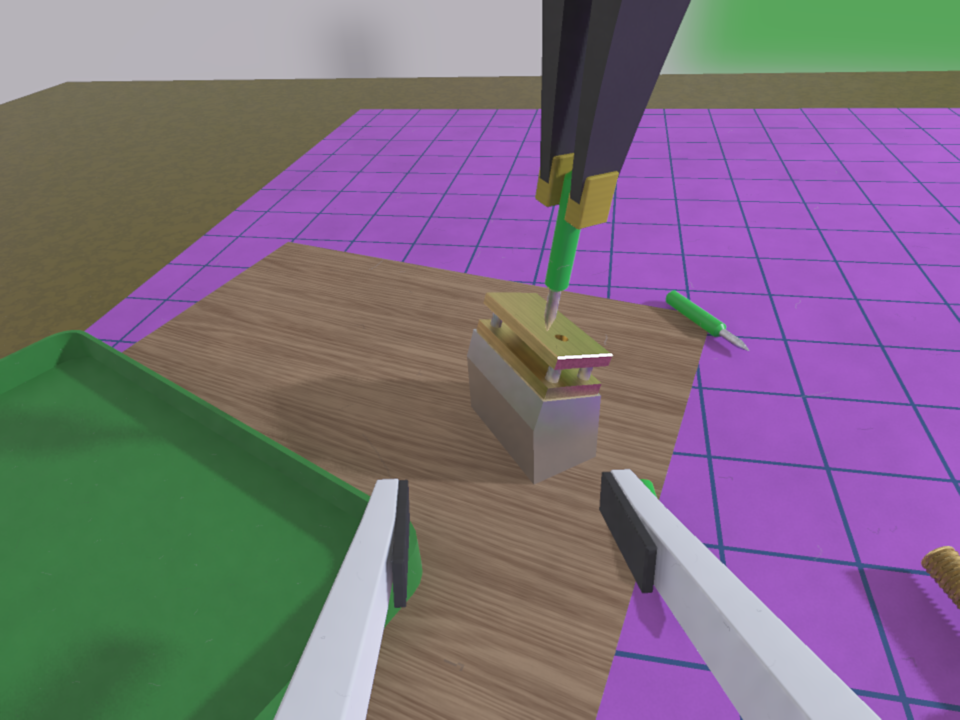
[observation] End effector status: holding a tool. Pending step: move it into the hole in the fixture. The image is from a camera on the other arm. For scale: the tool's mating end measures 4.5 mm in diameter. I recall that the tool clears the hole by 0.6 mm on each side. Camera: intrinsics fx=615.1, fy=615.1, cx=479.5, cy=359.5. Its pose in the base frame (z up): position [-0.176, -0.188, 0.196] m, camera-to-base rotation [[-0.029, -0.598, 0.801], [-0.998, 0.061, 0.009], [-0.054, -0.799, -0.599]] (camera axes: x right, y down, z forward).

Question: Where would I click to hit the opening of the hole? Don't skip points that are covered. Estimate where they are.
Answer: (561, 337)
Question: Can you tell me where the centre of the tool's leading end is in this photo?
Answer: (547, 330)
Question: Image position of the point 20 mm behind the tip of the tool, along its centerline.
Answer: (555, 286)
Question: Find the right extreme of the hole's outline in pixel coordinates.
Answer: (568, 340)
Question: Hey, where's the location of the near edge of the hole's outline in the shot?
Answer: (560, 340)
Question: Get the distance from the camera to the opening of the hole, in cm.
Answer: 24.3 cm
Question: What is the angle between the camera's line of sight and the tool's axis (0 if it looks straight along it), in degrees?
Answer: 53
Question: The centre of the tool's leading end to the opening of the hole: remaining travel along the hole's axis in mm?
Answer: 4.1 mm
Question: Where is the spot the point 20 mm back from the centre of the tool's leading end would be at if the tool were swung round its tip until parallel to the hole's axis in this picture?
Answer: (562, 282)
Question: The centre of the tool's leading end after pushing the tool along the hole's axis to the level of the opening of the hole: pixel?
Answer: (544, 339)
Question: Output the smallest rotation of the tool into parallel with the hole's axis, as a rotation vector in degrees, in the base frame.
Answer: [8, 12, 2]
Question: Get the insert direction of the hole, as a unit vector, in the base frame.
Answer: [-0.14, 0.28, -0.95]
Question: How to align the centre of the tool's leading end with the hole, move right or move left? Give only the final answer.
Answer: Right
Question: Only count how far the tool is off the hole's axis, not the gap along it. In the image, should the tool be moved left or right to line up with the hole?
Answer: Right
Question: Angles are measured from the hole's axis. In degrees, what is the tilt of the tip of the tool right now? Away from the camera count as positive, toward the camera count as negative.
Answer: +14°
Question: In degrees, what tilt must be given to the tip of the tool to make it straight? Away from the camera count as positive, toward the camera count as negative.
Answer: -14°
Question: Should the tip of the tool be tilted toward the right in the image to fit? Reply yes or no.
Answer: no
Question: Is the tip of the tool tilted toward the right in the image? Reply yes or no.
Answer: yes
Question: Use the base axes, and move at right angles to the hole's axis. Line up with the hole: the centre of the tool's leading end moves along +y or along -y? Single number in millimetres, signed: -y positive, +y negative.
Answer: 7.4
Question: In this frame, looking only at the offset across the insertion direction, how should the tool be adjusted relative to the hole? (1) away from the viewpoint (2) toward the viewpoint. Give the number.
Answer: 1
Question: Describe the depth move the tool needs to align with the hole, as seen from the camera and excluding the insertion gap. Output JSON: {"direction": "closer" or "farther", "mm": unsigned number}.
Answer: {"direction": "farther", "mm": 6.9}
